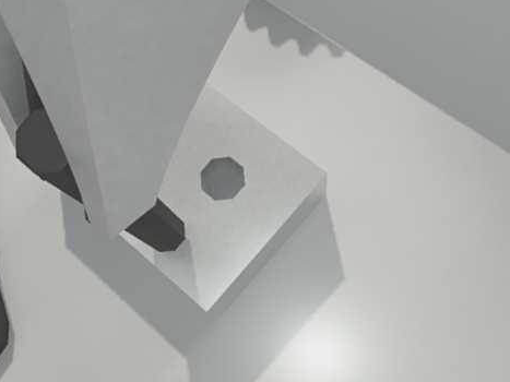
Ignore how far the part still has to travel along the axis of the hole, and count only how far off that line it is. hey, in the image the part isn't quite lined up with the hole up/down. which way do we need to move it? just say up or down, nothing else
up
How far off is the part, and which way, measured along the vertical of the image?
10.9 mm toward the bottom
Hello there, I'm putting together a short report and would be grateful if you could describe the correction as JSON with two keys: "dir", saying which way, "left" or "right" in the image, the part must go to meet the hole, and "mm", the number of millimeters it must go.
{"dir": "right", "mm": 10.8}
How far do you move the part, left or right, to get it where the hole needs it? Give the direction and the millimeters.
10.8 mm right
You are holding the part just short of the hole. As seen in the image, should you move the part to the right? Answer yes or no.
Yes
